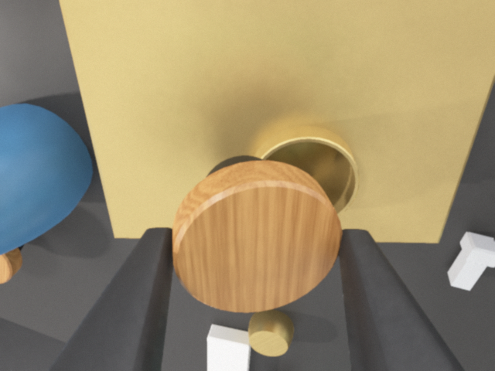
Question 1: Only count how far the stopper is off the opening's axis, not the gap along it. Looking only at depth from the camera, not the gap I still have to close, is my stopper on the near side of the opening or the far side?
It's on the near side.

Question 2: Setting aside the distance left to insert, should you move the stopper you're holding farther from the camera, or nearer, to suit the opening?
Farther

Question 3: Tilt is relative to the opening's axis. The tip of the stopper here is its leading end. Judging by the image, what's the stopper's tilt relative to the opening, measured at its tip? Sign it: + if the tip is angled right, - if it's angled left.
-11°

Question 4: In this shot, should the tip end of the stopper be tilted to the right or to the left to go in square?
It should be tilted to the right.

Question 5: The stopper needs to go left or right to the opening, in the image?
Right

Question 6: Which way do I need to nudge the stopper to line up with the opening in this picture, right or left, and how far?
Right, 19.2 mm
